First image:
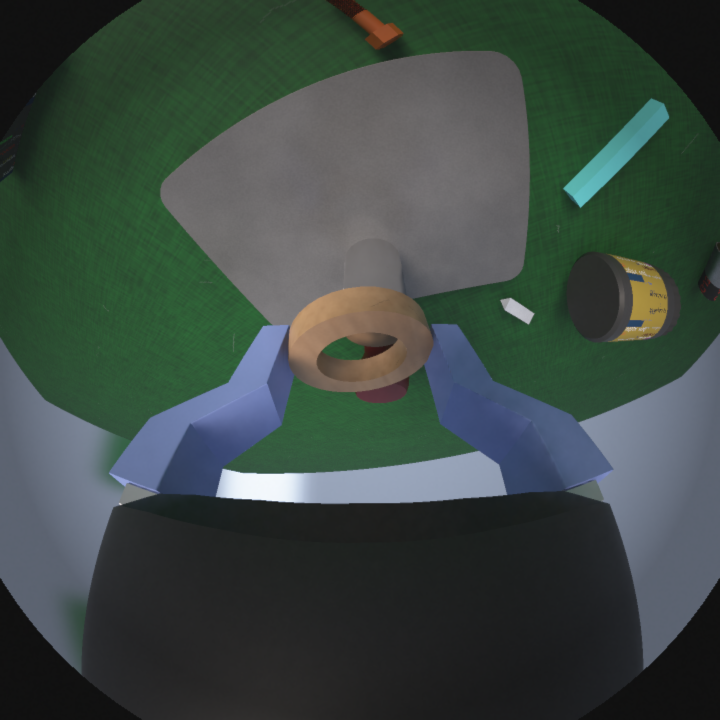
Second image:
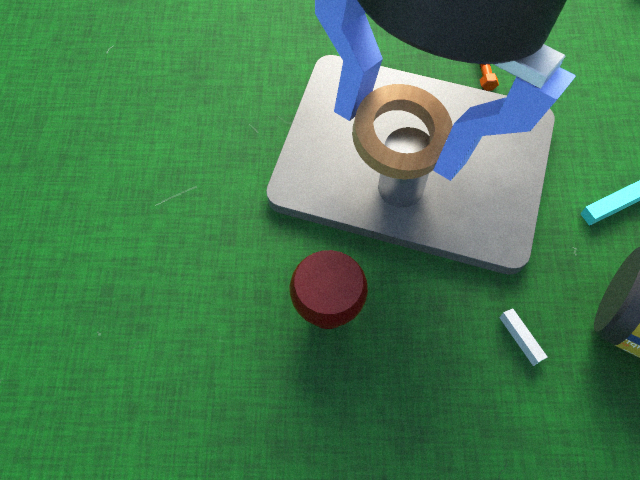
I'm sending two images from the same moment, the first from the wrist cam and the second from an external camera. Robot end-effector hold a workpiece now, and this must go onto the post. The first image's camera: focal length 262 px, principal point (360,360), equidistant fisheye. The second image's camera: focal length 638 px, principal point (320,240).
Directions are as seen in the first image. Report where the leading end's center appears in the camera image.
(358,337)

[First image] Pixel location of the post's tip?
(376,327)

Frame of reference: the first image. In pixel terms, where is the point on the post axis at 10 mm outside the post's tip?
(377,350)

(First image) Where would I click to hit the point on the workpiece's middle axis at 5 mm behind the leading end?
(360,349)

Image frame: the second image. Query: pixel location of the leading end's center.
(400,136)

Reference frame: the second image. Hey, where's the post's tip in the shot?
(409,148)

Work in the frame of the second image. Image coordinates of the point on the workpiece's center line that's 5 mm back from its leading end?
(402,130)

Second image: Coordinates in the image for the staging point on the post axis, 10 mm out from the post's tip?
(412,136)

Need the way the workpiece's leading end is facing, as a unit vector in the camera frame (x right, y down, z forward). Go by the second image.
[-0.10, 0.37, 0.93]

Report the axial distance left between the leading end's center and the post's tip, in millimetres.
5 mm

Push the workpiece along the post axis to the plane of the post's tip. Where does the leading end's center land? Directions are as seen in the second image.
(399,141)

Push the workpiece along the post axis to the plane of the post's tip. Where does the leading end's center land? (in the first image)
(358,326)

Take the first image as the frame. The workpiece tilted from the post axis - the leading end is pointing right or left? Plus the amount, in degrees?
left, 7°

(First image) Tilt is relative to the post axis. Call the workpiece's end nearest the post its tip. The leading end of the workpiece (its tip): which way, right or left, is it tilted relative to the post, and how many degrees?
Left, 7°

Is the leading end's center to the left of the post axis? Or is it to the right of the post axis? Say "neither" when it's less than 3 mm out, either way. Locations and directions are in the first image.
left

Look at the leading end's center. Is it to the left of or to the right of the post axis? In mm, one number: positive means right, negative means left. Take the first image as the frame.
-6

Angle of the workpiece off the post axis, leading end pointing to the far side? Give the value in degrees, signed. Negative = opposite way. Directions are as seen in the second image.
+3

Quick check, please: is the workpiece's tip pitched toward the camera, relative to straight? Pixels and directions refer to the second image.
No

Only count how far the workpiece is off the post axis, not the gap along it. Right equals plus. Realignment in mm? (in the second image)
6 mm

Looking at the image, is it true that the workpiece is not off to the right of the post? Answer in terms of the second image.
Yes
